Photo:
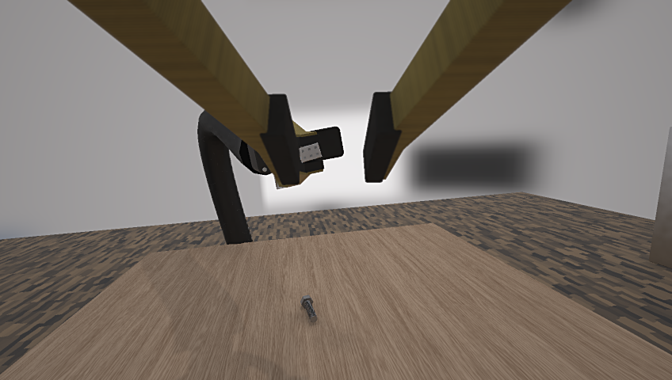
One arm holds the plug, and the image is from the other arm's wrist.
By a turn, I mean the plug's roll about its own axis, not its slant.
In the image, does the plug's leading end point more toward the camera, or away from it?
toward

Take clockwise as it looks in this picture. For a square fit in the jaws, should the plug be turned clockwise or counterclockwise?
clockwise
